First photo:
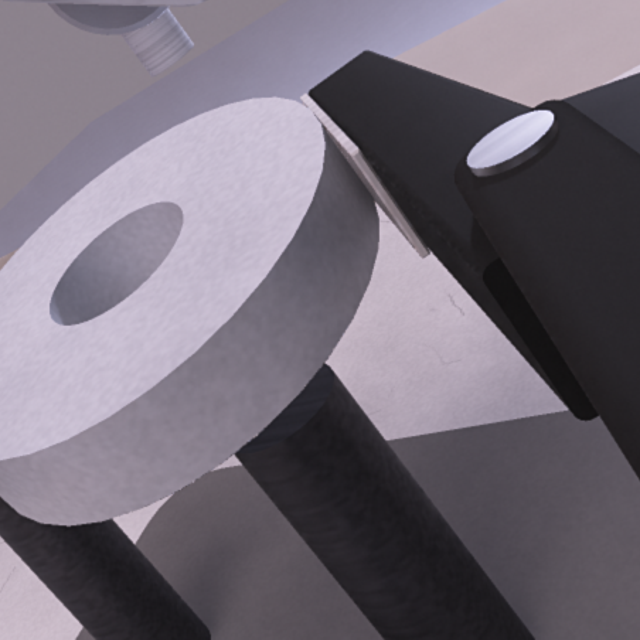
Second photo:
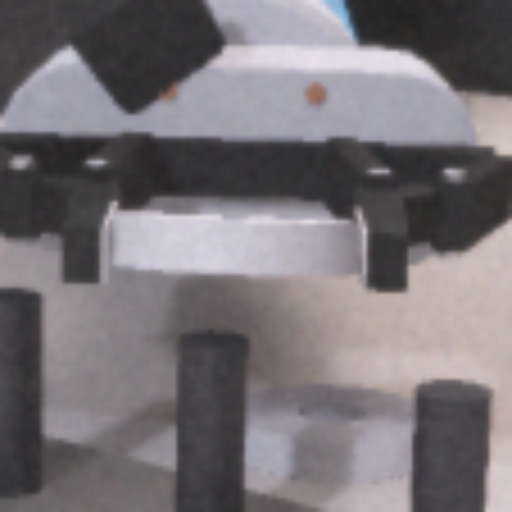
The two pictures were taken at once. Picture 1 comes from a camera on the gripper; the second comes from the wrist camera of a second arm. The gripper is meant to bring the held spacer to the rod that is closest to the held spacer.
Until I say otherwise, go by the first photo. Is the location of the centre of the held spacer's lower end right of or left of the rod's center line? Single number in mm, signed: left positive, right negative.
3.3
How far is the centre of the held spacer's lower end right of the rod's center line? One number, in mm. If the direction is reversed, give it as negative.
-3.3
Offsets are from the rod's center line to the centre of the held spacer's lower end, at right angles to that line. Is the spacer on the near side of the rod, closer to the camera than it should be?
No
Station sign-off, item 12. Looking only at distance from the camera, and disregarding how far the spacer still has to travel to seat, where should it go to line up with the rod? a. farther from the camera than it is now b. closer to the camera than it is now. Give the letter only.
b
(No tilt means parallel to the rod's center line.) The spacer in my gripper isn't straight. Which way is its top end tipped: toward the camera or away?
Toward the camera.
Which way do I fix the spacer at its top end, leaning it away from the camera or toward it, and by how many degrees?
Away from the camera, 9°
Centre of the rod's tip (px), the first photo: [278, 406]
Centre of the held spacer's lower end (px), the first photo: [173, 326]
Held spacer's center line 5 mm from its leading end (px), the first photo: [142, 292]
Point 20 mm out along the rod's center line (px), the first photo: [158, 252]
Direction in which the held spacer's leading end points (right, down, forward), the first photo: [0.60, 0.69, 0.40]
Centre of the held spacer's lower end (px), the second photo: [233, 269]
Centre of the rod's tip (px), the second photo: [213, 338]
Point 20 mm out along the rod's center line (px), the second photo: [216, 230]
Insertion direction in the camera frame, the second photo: [-0.03, 0.97, 0.25]
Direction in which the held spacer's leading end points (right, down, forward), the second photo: [-0.04, 1.00, 0.08]
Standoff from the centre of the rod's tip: 13.0 mm
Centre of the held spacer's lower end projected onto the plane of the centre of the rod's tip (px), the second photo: [231, 339]
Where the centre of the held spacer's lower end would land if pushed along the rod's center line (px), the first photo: [250, 423]
